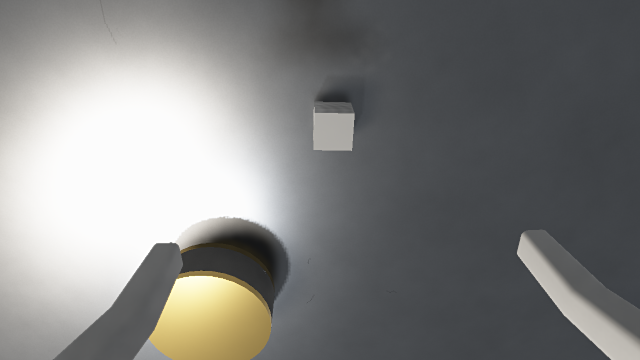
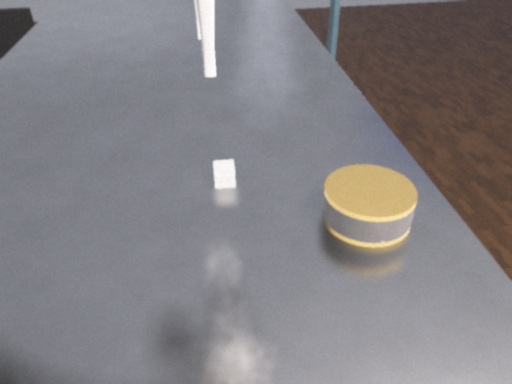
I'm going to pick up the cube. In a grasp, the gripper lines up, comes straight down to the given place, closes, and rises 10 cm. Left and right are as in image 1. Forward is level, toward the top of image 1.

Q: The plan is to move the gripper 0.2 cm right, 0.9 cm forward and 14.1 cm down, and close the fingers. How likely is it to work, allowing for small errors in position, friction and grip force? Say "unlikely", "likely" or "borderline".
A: unlikely

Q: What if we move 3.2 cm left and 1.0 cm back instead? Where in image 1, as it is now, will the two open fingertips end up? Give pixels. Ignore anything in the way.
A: [73, 284] and [402, 272]
